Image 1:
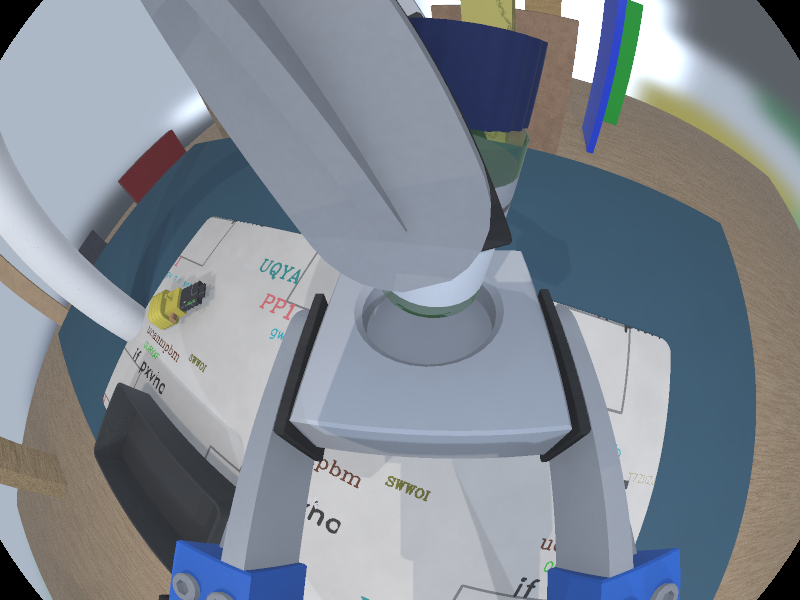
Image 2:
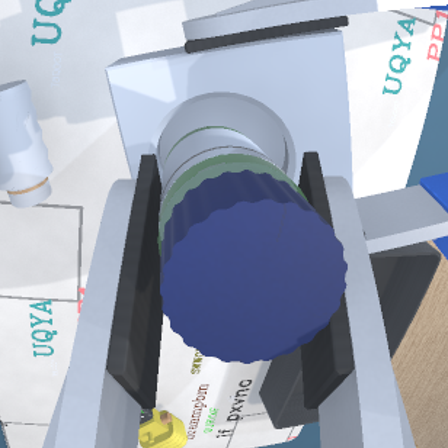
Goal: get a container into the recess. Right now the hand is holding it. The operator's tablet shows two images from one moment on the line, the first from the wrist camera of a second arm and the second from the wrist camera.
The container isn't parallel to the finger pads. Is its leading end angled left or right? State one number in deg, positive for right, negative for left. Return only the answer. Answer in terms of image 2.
-8
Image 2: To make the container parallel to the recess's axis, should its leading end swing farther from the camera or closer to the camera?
Closer
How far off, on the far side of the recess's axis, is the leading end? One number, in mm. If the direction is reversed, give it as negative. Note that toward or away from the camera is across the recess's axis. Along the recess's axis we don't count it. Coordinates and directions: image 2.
+0.3
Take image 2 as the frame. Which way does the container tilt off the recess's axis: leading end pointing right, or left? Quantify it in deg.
Left, 7 degrees
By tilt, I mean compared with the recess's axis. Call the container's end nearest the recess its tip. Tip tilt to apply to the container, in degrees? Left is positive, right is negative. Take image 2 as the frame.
-7°
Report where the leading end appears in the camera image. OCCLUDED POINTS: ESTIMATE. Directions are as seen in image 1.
[428, 280]
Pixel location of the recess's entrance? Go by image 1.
[428, 302]
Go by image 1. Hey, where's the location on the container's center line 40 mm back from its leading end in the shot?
[456, 91]
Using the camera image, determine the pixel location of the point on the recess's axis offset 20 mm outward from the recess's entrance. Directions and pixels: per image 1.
[425, 225]
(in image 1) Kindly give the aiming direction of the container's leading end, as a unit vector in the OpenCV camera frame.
[-0.03, 0.60, 0.80]
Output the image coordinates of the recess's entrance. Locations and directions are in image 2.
[221, 164]
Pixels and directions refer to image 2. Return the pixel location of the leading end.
[213, 174]
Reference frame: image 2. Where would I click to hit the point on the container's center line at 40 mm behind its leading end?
[243, 252]
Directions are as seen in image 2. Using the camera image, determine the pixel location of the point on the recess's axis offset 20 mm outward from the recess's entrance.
[220, 206]
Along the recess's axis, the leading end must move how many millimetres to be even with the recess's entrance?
5.0 mm
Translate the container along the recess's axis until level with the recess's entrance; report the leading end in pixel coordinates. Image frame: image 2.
[214, 165]
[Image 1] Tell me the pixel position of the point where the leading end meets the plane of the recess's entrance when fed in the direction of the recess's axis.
[429, 297]
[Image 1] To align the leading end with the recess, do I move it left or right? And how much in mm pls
Left, 0.1 mm
